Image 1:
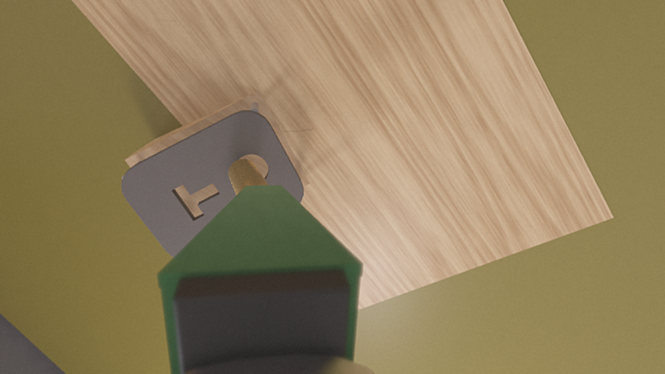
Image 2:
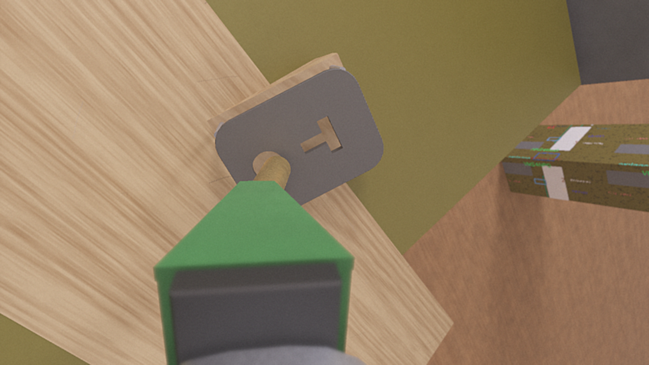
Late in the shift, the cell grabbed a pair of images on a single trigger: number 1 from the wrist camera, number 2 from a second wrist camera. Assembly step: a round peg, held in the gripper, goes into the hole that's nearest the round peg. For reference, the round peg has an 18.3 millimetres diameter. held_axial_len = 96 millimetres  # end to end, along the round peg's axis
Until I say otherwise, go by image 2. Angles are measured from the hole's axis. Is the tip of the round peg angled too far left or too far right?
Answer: Too far right
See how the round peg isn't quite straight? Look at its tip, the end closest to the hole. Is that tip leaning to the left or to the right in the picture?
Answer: Right
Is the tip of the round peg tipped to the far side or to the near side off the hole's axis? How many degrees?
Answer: Far side, 1.8°
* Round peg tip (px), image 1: (243, 172)
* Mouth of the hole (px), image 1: (251, 170)
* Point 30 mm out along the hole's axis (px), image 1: (250, 185)
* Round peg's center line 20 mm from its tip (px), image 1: (248, 182)
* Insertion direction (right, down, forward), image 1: [-0.17, -0.34, 0.93]
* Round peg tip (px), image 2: (277, 169)
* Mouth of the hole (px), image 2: (268, 166)
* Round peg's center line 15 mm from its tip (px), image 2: (273, 176)
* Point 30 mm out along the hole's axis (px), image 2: (270, 181)
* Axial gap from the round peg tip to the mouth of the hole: 5.1 mm
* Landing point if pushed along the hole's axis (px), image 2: (276, 166)
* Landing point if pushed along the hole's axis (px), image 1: (243, 170)
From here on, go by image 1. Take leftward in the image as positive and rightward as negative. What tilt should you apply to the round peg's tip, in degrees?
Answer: -11.3°
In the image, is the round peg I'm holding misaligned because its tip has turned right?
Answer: No
